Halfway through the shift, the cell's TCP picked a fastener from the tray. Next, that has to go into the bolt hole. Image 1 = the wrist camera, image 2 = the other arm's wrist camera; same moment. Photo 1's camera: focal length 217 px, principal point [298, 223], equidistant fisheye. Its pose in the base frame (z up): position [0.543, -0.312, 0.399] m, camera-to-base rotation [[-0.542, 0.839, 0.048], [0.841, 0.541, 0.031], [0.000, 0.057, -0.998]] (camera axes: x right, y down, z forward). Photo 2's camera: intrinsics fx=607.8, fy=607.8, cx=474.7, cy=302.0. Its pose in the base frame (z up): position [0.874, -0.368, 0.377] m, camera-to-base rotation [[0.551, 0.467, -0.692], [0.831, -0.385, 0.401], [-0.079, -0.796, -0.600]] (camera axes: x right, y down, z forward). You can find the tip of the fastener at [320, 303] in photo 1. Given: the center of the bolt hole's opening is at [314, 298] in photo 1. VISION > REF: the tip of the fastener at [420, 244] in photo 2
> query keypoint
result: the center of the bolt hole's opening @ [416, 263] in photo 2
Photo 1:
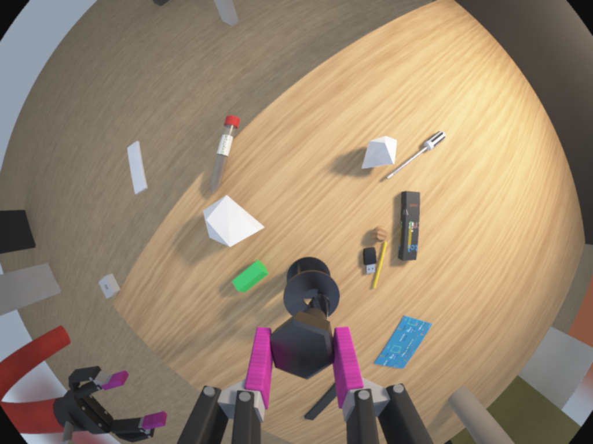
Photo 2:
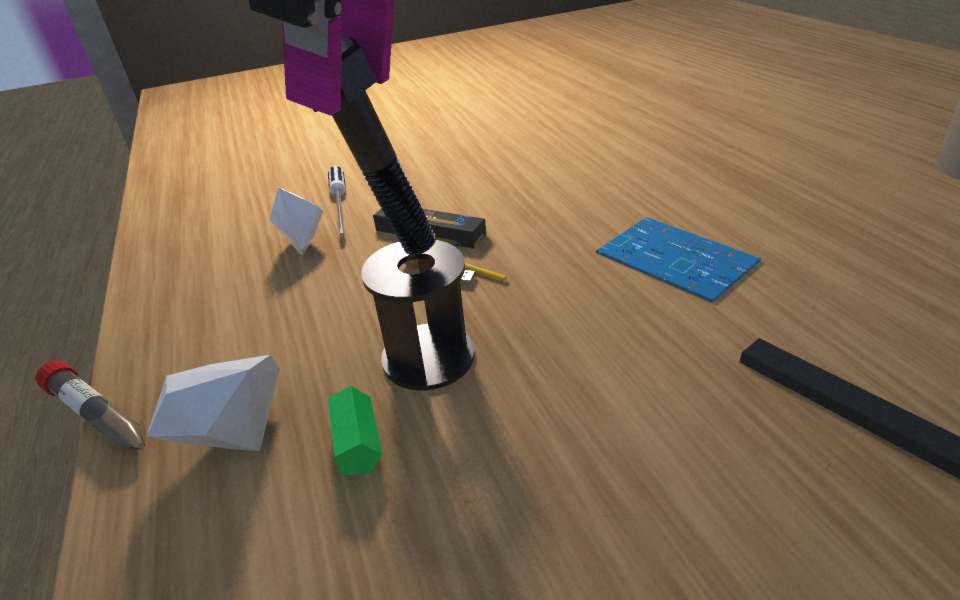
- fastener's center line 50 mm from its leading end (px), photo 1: [314, 318]
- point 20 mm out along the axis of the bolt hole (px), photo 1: [315, 306]
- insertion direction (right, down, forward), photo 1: [0.00, -0.06, 1.00]
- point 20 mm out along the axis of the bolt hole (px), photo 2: [411, 232]
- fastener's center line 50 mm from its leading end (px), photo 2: [382, 169]
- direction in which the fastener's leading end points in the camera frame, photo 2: [0.33, 0.69, 0.64]
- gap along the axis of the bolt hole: 9.8 mm
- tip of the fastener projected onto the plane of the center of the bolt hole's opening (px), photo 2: [422, 259]
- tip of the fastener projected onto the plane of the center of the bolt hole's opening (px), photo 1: [319, 299]
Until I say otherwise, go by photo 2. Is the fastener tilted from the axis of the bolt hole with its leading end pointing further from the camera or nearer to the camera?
further
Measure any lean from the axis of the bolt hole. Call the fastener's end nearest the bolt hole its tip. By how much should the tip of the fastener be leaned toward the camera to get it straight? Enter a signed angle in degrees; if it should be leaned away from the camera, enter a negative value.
3°
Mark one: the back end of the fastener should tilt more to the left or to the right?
right
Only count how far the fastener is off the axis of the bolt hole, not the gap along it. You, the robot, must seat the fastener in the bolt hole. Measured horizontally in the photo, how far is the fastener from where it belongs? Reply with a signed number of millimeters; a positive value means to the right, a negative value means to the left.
+4.0 mm
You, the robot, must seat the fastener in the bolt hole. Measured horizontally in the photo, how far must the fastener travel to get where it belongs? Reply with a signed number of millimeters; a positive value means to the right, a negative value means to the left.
-4.0 mm
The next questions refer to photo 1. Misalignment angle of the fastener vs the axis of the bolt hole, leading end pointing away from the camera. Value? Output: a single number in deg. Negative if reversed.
+13
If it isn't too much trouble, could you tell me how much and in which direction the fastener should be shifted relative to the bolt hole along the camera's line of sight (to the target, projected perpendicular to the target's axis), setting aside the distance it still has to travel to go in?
2.5 mm toward the camera
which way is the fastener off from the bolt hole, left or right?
right
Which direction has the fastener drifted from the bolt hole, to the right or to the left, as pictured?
It has drifted to the right.
